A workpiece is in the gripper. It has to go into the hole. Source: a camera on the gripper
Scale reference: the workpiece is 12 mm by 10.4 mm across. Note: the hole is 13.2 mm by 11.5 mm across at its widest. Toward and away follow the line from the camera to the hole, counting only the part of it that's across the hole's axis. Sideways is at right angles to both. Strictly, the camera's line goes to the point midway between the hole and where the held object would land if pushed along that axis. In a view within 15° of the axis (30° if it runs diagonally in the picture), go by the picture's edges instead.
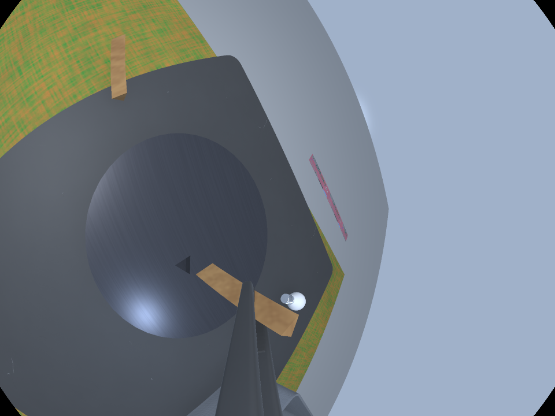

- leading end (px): [206, 273]
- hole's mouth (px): [185, 265]
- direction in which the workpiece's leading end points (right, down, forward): [-0.79, -0.21, 0.58]
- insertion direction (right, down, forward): [-0.77, 0.04, 0.64]
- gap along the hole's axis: 29.3 mm
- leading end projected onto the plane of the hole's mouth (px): [184, 264]
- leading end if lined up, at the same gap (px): [207, 274]

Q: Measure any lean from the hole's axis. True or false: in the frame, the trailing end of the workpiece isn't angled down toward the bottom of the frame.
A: False

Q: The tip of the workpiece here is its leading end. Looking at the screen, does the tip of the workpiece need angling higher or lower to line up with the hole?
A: Lower

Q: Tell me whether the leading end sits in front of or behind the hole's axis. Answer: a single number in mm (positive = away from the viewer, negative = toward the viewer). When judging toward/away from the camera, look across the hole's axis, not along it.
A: -0.9

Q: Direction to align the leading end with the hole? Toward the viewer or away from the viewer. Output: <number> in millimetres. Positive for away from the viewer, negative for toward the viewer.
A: 0.9

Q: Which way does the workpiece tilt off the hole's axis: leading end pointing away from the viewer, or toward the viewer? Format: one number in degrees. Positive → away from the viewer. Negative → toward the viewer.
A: -10
